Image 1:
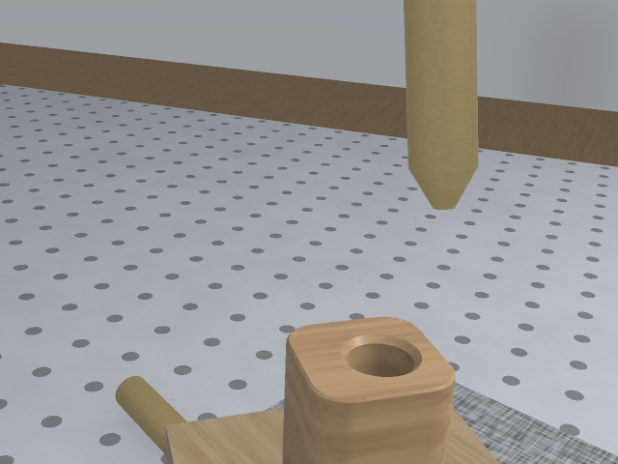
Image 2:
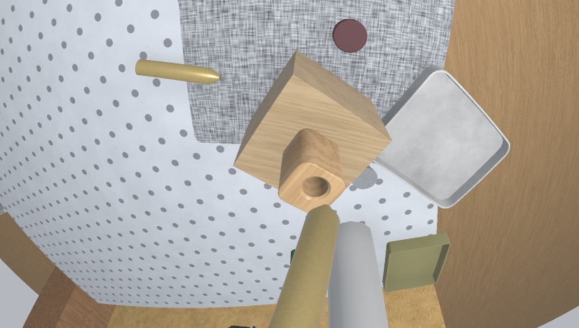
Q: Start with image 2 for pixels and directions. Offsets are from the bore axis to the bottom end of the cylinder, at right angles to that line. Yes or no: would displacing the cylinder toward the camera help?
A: No
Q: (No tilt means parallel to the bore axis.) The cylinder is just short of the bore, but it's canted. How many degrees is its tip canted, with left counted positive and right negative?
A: -11°
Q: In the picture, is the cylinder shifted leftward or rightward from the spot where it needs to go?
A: It's shifted rightward.
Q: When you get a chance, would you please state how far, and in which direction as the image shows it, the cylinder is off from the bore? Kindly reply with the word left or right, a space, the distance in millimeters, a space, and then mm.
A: right 6.3 mm
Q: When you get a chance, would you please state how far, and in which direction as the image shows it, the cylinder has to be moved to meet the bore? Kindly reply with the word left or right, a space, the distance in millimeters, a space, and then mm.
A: left 6.3 mm
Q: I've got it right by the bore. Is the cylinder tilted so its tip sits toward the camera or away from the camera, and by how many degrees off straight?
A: Tip away from the camera, 7°
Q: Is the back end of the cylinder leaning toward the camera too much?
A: Yes
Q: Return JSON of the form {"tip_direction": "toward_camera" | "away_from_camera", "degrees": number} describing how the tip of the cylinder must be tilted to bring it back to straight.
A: {"tip_direction": "toward_camera", "degrees": 7}
